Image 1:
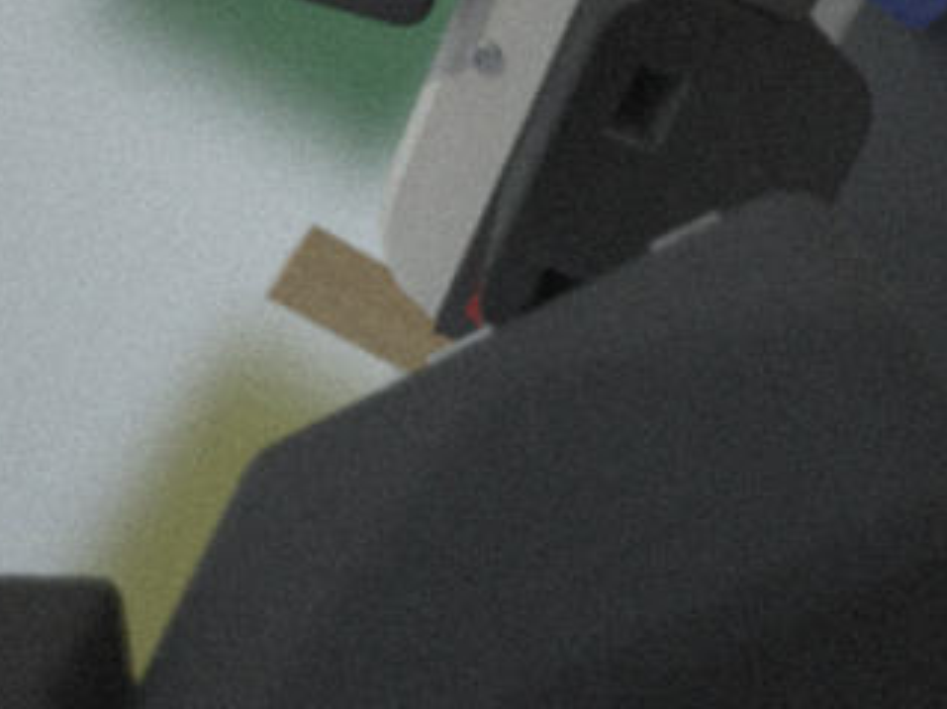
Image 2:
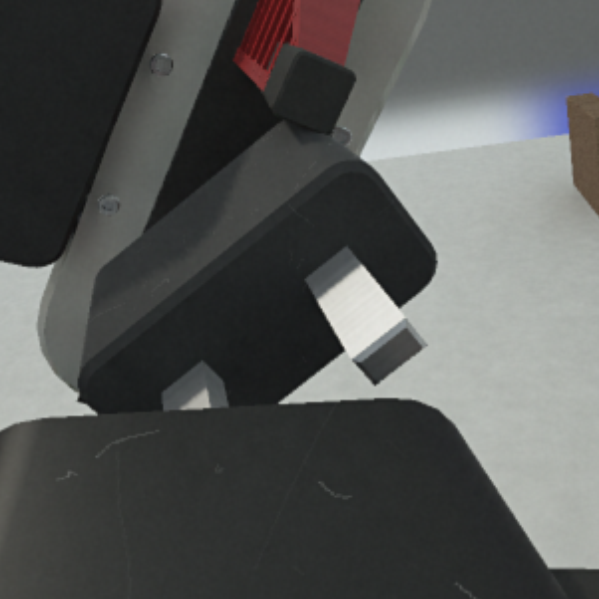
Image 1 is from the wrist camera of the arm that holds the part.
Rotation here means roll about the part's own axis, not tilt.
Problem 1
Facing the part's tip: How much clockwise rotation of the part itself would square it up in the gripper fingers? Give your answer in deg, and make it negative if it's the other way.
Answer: -29

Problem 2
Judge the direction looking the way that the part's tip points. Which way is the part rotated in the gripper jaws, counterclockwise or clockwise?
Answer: counterclockwise
